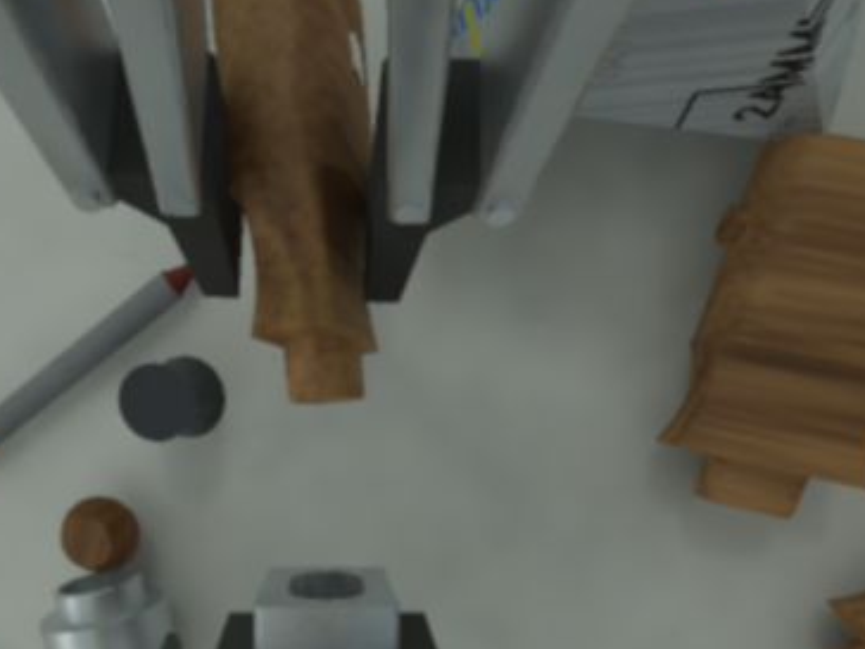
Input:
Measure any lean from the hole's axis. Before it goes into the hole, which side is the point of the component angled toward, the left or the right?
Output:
It's angled toward the right.
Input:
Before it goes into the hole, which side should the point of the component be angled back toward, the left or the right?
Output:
It should be angled back toward the left.
